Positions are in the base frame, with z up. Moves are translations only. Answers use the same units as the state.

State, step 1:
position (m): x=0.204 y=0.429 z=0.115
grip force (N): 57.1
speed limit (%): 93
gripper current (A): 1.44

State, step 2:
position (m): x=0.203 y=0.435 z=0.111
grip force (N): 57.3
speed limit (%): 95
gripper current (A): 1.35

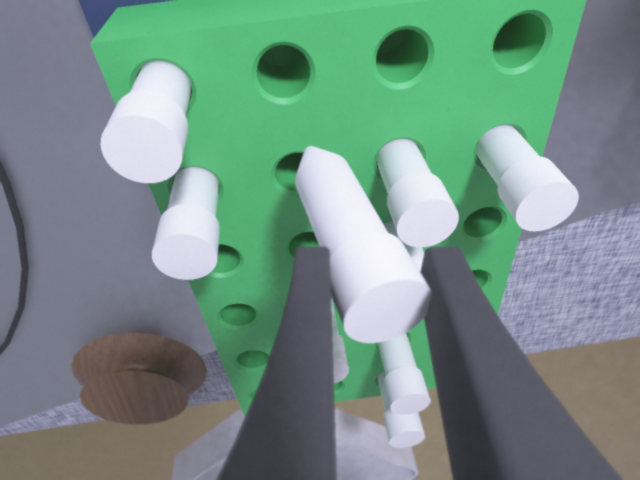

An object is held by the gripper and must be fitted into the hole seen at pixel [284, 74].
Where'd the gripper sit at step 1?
x=0.204 y=0.429 z=0.115
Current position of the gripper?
x=0.203 y=0.435 z=0.111
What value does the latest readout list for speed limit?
95%
